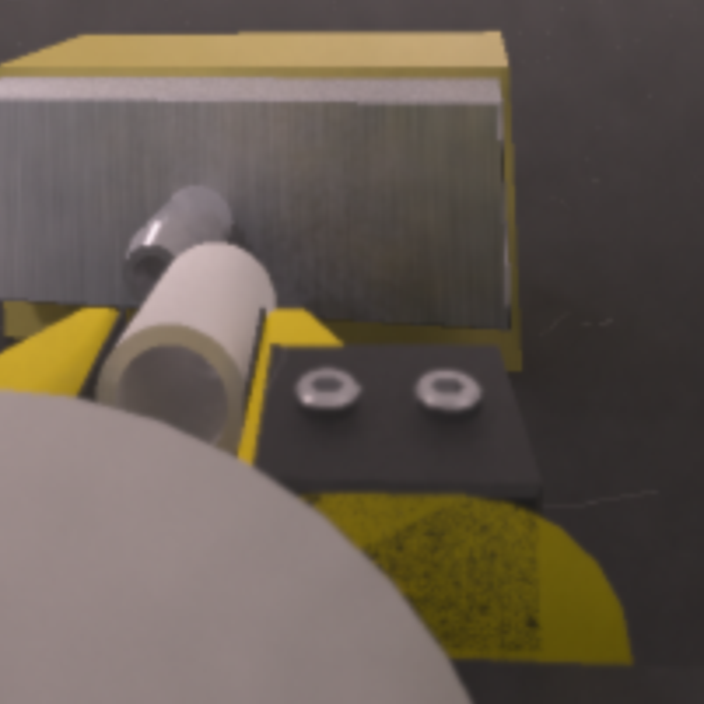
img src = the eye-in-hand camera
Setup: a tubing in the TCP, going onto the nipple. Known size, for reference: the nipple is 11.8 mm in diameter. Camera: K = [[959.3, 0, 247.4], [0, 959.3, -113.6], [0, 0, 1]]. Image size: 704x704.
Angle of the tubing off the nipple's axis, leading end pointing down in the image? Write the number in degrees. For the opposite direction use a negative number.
5
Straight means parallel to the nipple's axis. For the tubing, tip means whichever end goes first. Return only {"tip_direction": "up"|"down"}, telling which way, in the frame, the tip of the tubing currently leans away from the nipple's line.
{"tip_direction": "down"}
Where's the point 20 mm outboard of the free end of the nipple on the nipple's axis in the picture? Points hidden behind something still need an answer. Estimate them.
[101, 337]
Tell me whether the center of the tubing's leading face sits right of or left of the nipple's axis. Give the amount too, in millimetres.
right, 10.5 mm
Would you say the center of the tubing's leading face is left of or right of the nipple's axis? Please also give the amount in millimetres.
right, 10.5 mm
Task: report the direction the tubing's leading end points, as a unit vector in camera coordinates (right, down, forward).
[0.12, 0.10, 0.99]
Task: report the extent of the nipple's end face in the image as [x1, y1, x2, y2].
[122, 244, 182, 307]
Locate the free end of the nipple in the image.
[152, 275]
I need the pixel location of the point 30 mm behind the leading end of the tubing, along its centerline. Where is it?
[176, 393]
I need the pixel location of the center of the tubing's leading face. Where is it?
[217, 302]
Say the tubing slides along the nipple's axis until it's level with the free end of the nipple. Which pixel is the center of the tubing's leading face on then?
[222, 293]
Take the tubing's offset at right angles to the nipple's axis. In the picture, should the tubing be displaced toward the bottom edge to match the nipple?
No
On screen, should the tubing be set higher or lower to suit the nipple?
higher
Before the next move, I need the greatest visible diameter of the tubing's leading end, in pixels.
123 px
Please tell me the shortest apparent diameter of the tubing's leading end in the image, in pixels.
115 px
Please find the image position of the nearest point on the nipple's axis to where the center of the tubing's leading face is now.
[145, 284]
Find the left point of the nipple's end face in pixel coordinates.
[122, 273]
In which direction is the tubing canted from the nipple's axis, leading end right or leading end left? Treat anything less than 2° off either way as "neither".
left
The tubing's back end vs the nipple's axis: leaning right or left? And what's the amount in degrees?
right, 6°
